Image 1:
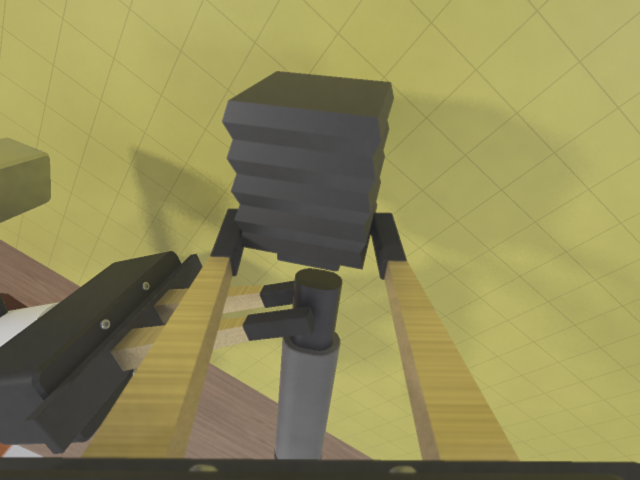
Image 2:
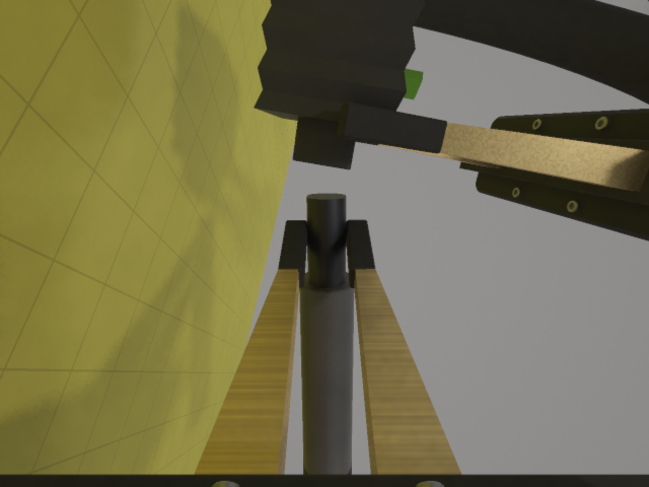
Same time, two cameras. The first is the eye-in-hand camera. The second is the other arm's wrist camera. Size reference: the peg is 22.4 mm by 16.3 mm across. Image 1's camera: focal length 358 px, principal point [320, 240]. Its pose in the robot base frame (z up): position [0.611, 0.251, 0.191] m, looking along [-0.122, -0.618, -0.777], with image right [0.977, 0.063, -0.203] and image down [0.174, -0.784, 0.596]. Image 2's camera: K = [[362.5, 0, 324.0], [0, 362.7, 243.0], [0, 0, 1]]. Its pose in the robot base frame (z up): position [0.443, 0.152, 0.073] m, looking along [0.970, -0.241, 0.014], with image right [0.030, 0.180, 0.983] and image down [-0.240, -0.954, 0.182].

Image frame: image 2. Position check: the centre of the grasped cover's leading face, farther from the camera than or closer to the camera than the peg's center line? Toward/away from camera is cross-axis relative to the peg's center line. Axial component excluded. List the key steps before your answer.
Image 2: leading end at [323, 163], peg at [326, 196]
Image 1: leading end at [313, 251], peg at [318, 278]
Let g be the gap along the axis, d the offset away from image 2's camera, and s the offset to the right in image 2
s ≈ -1.0 mm
In image 2 it looks 12.8 mm out along the axis: 0.99 g + 0.11 d = 12.8
In image 1 it looks -3.9 mm across the axis (right is positive): 1.0 d - 0.1 s = -3.9
Solving: g = 13.4 mm, d = -4.0 mm
Answer: Closer

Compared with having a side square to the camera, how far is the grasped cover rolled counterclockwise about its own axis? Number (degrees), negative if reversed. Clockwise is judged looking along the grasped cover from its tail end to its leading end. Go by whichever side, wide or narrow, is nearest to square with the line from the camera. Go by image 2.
-4

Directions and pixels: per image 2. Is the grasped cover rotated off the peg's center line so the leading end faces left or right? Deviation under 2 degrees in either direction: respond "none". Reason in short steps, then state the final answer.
Leading end at [323, 163]
50 mm back along its center line: [345, 22]
If it were straight, that would be at [323, 21]
The difference has a component of 22.6 px right
At about 2.78 px/mm, that's 22.6 / 2.78 = 8.1 mm
Its tail end leans asin(8.1 / 50) = 9° that way, so its leading end points left
Answer: Left

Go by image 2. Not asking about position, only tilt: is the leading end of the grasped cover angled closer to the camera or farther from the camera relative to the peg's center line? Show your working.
If it were straight, the grasped cover would be seen about 89° from end-on
It's seen about 87° from end-on
Its tail end leans 89 - 87 = 2° closer to the camera, so its leading end points farther from the camera
Answer: Farther

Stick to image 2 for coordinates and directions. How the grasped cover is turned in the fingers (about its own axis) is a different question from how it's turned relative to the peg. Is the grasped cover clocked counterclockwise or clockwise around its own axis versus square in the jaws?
Clockwise

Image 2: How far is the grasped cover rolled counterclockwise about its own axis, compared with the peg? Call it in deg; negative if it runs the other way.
-4

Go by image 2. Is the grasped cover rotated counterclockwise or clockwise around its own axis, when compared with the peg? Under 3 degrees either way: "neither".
Clockwise
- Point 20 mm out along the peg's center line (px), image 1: [323, 240]
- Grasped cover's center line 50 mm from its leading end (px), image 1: [316, 144]
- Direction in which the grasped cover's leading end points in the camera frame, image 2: [-0.16, 0.95, 0.27]
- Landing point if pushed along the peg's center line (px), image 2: [324, 197]
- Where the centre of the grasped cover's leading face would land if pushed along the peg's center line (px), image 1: [310, 276]

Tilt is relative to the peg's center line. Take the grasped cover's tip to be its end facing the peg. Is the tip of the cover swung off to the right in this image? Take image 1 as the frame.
Yes.
